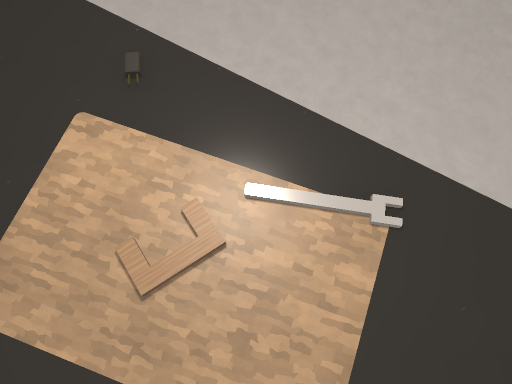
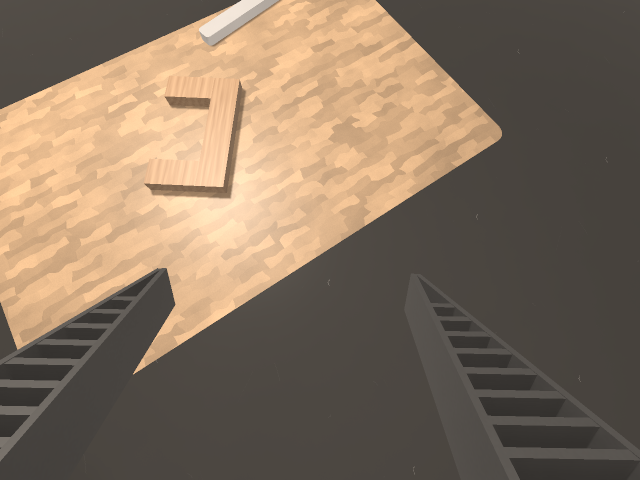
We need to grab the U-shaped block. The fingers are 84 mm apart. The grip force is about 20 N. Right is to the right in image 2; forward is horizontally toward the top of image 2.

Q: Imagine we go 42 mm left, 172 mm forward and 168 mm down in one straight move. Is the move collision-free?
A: No
